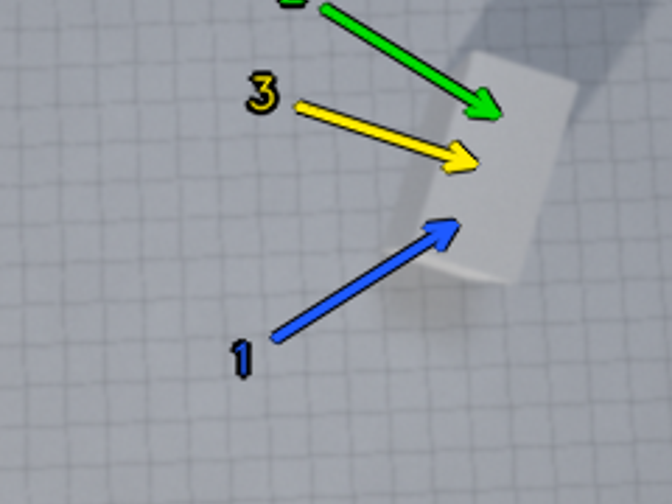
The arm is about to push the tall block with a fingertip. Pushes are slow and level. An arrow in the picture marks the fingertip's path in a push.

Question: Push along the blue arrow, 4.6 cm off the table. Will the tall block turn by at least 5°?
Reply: Yes.
